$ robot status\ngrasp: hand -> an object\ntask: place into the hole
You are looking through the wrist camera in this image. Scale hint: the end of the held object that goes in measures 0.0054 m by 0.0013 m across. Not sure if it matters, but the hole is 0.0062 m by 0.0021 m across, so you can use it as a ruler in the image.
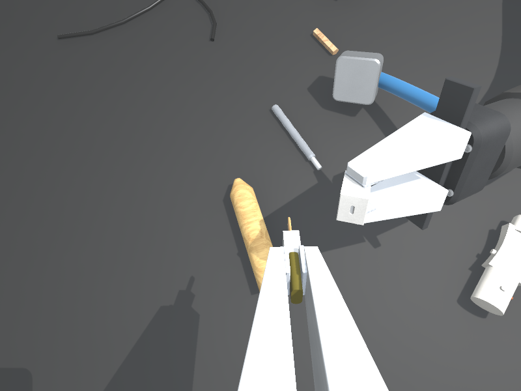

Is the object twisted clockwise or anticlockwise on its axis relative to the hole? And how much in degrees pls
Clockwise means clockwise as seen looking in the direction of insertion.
Unclear from this view: probably between 10.0 degrees clockwise and 21.0 degrees anticlockwise. A closer look or another angle would help.
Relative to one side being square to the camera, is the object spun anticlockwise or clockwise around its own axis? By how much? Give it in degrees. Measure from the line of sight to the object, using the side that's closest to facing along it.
Hard to tell from this view: probably between 33.0 degrees clockwise and 2.0 degrees clockwise. I'd look again from closer, or from another side.
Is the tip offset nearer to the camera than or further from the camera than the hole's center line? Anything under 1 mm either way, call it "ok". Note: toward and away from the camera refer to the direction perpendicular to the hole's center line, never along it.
nearer
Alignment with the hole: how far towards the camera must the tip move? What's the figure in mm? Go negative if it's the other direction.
-3.0
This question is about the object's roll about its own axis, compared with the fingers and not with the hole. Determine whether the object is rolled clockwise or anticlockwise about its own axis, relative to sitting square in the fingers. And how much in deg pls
Unclear from this view: somewhere between 14.0 degrees clockwise and 17.0 degrees anticlockwise. A closer look or another angle would help.
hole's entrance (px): (352, 210)
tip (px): (288, 219)
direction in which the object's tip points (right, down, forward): [0.00, -0.62, 0.79]
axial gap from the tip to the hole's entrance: 24.4 mm
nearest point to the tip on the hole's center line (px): (347, 240)
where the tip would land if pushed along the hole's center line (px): (299, 191)
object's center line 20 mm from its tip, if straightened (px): (278, 247)
